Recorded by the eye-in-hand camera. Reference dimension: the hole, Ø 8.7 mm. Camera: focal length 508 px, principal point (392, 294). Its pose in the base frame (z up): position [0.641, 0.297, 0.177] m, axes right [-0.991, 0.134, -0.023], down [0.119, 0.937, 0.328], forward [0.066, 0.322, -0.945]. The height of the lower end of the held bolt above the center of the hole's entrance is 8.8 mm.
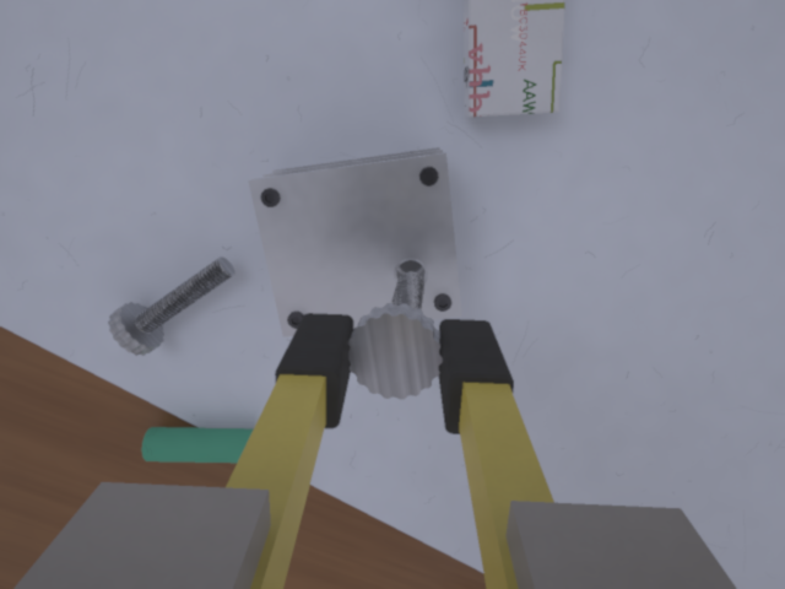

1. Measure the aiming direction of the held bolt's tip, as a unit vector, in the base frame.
[-0.09, 0.00, -1.00]
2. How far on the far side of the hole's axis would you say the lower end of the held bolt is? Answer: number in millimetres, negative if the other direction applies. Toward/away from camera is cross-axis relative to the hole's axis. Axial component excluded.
+0.1
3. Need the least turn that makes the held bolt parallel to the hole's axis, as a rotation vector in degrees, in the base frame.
[0, -5, 0]
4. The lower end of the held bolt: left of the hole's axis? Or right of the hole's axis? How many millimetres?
0.0 mm
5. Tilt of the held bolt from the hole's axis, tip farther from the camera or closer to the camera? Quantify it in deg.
closer, 1°
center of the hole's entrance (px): (410, 275)
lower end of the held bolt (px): (411, 284)
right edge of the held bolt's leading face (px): (424, 284)
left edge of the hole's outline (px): (396, 275)
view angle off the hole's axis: 17°
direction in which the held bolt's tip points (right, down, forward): [0.11, -0.34, 0.93]
